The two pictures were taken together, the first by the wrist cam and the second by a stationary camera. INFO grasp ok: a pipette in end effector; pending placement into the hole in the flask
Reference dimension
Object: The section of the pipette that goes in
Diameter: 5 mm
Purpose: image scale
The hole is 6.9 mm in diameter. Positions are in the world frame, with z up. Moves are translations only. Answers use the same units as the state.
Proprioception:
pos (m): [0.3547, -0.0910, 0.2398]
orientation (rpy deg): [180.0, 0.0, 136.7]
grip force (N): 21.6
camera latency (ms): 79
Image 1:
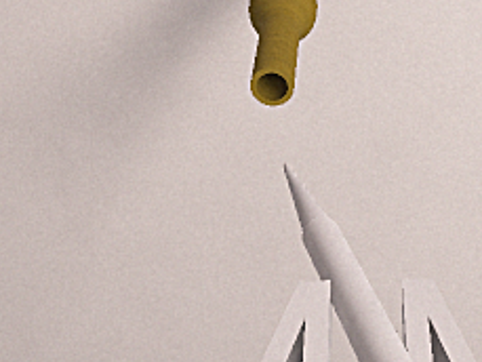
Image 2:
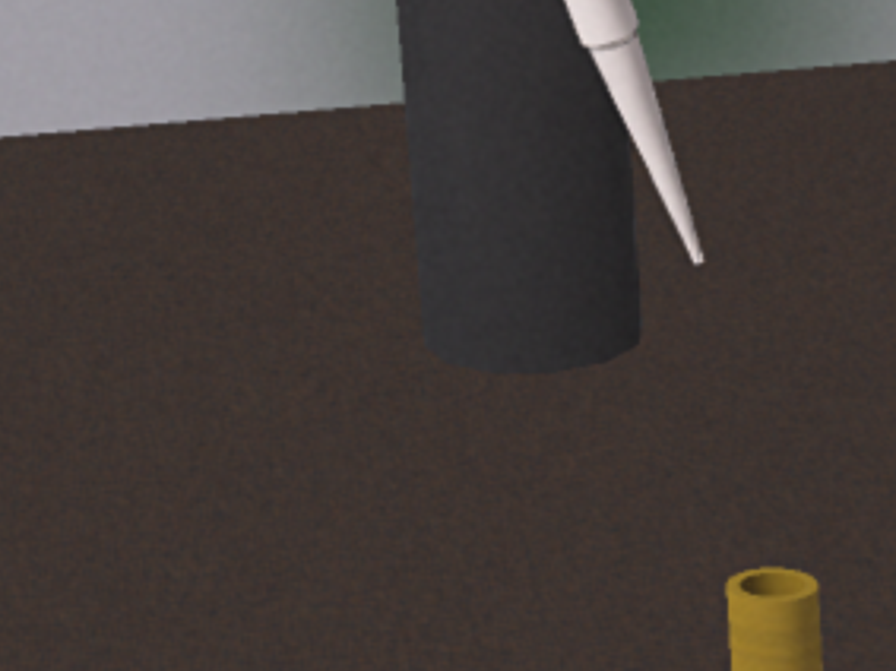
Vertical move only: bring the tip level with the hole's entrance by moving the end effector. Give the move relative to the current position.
[0.0000, 0.0000, -0.0379]
